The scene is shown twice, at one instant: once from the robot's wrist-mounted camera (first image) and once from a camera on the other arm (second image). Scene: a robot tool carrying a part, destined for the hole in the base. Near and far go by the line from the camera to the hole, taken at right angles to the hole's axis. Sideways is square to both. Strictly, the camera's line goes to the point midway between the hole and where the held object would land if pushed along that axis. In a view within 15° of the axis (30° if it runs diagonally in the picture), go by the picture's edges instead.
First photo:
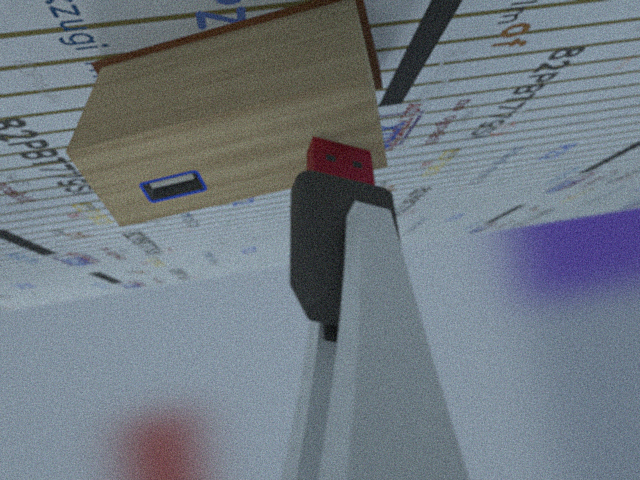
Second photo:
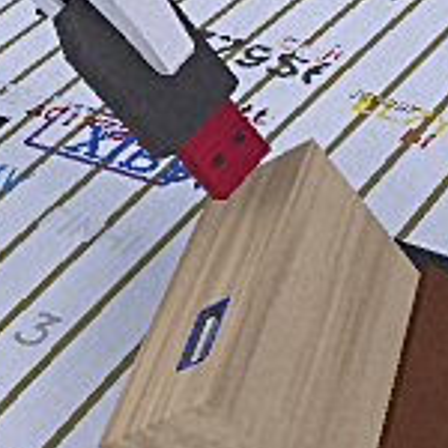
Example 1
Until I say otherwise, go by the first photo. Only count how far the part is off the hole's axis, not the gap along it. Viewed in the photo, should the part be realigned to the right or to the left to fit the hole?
Left

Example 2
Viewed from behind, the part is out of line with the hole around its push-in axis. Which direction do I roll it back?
Counterclockwise

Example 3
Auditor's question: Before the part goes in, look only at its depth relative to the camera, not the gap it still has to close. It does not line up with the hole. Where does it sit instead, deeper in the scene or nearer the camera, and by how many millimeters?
Nearer the camera, 16 mm

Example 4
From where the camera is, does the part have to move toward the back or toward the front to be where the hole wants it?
back
